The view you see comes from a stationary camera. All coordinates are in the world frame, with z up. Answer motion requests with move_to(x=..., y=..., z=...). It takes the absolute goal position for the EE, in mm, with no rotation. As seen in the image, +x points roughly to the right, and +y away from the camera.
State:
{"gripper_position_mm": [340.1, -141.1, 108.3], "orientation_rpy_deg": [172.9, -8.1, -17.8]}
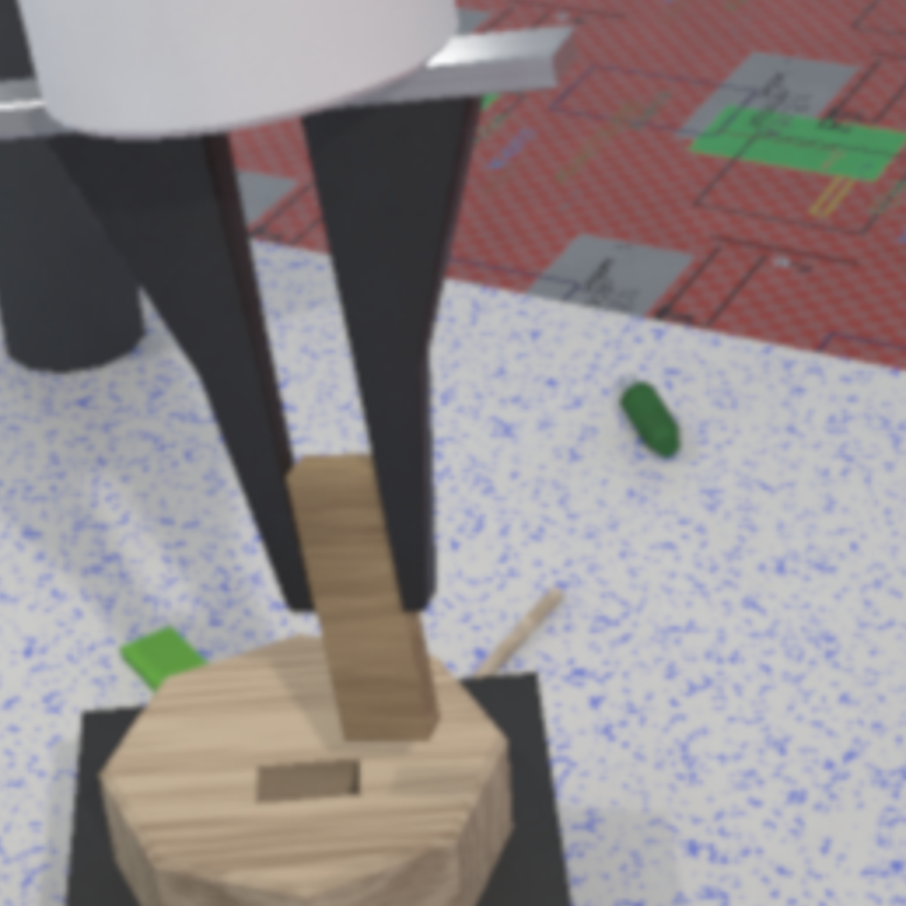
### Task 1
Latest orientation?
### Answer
[172.9, -8.1, -17.8]
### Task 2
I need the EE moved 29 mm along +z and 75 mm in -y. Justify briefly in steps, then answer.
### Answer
Now at [340.1, -141.1, 108.3]
Move by [0.0, -75.0, 29.0]
x: 340.1 + 0.0 = 340.1
y: -141.1 - 75.0 = -216.1
z: 108.3 + 29.0 = 137.3
Answer: move_to(x=340.1, y=-216.1, z=137.3)
